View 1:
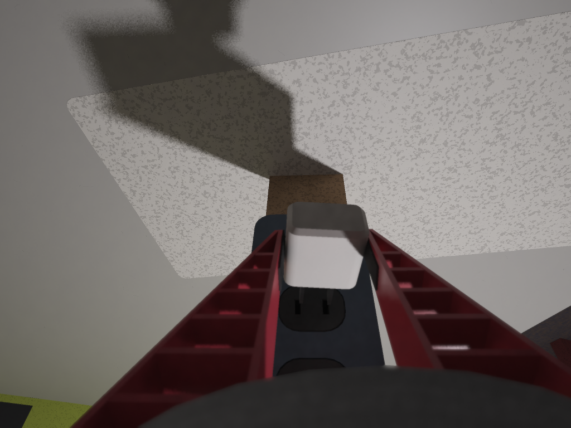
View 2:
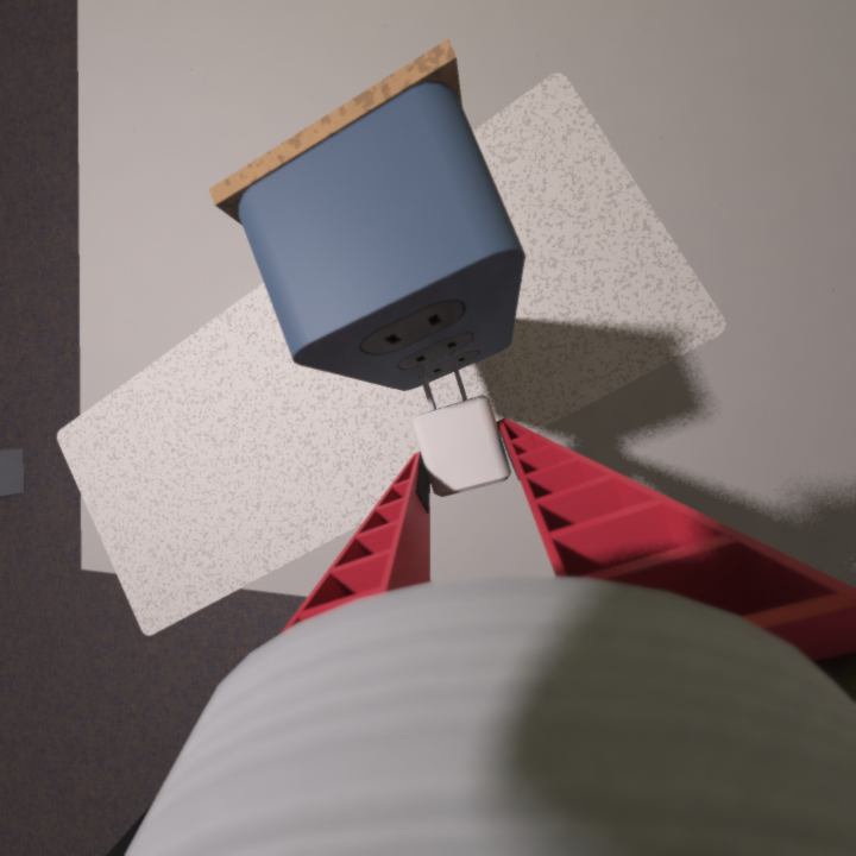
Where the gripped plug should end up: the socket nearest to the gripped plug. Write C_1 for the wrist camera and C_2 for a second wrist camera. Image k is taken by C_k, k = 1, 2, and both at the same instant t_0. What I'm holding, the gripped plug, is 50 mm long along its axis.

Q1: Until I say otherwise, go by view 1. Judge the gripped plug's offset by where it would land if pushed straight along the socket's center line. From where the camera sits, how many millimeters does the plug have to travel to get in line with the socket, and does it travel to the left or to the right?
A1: 1.4 mm, to the left
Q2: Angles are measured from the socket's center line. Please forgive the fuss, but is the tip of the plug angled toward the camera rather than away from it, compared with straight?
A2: Yes
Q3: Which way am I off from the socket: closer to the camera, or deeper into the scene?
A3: Deeper into the scene.
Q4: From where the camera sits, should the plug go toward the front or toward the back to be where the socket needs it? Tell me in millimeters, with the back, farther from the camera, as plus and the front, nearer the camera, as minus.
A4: -2.9 mm
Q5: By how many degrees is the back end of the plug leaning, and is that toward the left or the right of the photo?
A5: 5°, toward the right.
